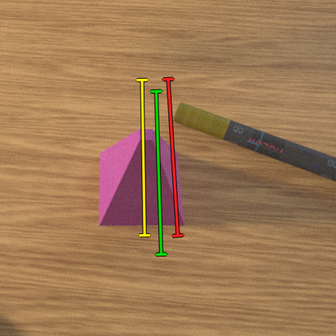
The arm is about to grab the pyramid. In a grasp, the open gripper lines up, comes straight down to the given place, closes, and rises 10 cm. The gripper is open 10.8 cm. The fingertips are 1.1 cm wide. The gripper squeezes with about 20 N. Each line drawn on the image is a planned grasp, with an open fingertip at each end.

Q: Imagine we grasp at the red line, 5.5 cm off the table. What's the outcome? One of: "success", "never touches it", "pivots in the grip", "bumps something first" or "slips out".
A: never touches it
